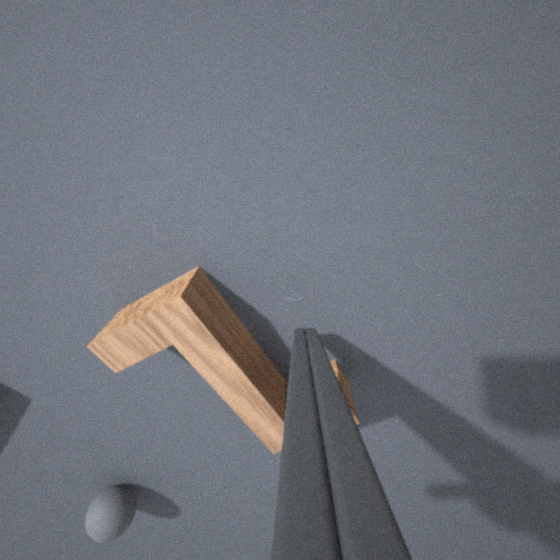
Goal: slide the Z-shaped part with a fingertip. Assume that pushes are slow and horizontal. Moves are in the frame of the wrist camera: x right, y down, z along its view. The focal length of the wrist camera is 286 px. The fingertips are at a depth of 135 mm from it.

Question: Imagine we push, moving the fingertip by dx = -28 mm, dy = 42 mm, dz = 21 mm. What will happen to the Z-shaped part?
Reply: It slides, and turns clockwise by about 20° (seen from above).

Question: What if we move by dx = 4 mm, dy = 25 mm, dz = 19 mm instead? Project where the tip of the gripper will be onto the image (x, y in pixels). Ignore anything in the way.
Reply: (309, 371)

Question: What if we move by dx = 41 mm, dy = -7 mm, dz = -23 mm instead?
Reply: (416, 323)
